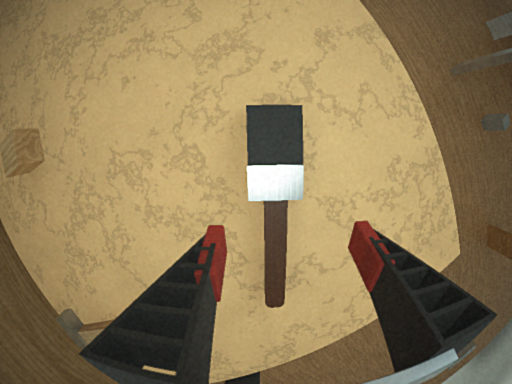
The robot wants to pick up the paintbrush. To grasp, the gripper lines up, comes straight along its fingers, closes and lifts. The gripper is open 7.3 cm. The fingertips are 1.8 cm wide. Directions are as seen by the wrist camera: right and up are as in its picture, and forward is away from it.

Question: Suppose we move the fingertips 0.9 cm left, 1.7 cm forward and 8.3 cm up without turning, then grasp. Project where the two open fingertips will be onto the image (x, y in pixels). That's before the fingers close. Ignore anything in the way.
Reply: (217, 107) and (325, 107)

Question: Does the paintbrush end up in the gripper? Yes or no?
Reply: No

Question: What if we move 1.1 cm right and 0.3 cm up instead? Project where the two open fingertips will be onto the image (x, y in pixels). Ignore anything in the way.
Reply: (245, 234) and (366, 228)

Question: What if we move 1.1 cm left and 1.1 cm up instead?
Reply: (206, 219) and (334, 216)
